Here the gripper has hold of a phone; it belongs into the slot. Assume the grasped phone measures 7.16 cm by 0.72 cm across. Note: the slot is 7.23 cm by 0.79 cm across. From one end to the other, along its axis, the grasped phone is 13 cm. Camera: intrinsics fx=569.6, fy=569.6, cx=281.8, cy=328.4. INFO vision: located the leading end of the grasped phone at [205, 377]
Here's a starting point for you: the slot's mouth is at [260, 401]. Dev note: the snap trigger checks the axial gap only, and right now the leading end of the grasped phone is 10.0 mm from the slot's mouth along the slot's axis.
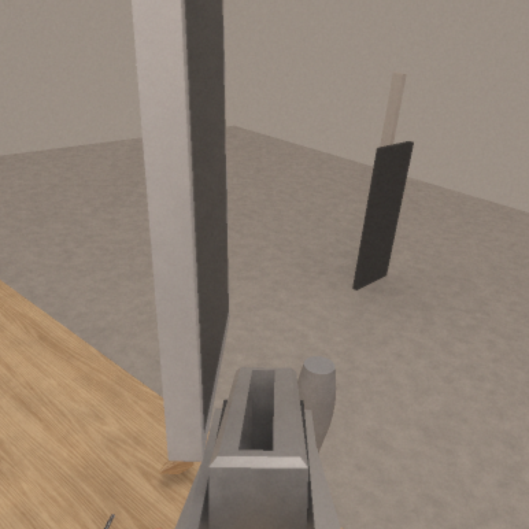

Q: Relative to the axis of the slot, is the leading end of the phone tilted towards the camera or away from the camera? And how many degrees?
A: 15° away
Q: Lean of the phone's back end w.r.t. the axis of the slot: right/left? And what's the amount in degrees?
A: 1° left
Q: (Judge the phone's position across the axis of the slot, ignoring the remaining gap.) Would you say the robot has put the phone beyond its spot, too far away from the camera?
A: No
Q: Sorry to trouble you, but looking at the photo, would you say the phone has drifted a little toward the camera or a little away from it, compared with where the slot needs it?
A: toward
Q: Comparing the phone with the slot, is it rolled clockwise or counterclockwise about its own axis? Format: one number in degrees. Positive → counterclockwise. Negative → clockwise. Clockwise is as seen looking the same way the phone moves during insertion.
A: 0
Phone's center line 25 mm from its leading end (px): [202, 290]
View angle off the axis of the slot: 72°
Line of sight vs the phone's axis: 60°
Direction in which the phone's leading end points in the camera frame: [-0.02, 0.90, 0.43]
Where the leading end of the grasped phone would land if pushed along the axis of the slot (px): [206, 413]
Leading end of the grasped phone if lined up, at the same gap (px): [260, 367]
